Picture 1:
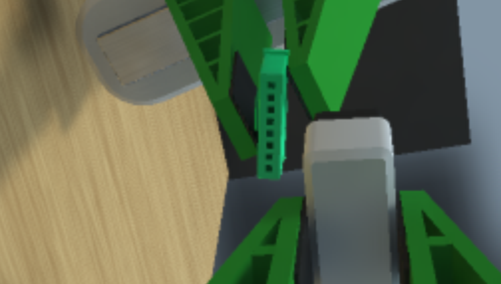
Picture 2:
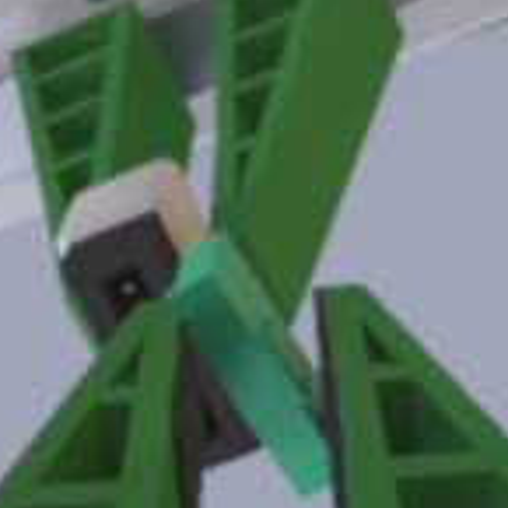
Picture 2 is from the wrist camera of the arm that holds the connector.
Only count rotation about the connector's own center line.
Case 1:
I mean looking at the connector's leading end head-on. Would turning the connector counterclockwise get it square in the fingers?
yes

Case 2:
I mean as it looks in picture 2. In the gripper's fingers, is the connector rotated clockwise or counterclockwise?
counterclockwise

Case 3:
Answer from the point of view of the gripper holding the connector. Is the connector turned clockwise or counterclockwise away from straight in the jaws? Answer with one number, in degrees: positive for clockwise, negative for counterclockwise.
-27

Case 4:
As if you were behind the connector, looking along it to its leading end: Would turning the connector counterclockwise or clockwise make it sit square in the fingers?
clockwise

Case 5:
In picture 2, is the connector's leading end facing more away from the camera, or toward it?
away
